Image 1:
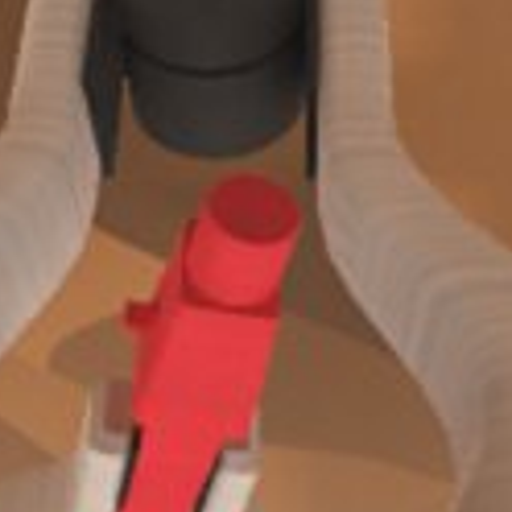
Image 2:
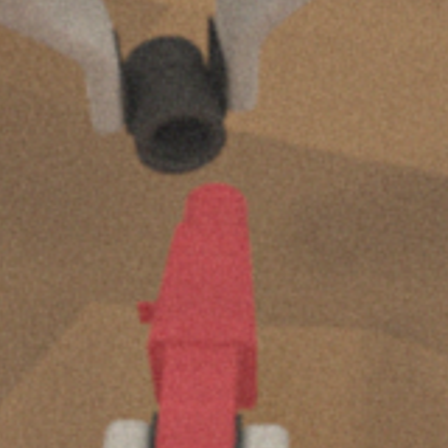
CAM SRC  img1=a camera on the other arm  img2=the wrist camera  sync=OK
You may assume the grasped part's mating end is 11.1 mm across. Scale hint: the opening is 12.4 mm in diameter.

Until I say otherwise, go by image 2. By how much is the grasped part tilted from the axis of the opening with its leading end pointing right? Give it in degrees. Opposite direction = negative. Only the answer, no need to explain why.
14
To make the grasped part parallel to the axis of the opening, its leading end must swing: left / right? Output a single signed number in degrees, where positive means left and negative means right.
14
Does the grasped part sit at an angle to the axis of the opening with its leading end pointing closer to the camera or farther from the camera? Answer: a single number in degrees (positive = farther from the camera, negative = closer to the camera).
7
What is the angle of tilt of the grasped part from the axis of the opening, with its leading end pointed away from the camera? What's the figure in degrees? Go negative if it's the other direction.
7
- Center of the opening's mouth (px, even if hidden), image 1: [217, 95]
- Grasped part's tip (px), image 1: [253, 208]
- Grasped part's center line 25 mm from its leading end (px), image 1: [209, 332]
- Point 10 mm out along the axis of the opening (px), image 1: [222, 156]
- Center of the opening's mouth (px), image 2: [181, 143]
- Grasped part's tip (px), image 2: [216, 204]
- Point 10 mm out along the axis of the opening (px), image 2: [190, 181]
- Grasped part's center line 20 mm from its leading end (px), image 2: [209, 293]
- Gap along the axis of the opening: 17.8 mm
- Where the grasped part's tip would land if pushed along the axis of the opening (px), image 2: [198, 135]
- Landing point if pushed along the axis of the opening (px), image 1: [249, 104]
